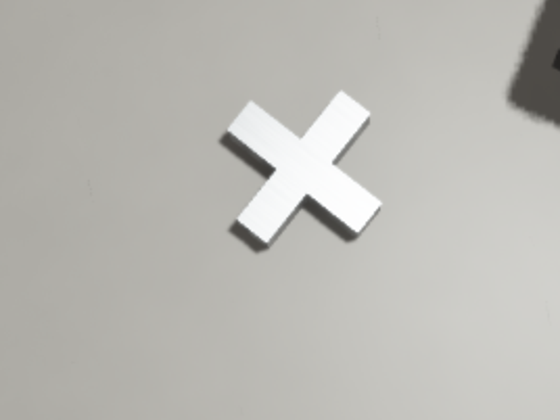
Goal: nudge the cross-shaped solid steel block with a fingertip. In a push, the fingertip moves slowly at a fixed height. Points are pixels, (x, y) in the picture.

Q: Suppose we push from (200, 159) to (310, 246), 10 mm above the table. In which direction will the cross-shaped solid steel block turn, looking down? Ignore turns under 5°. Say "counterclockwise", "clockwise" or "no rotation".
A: counterclockwise
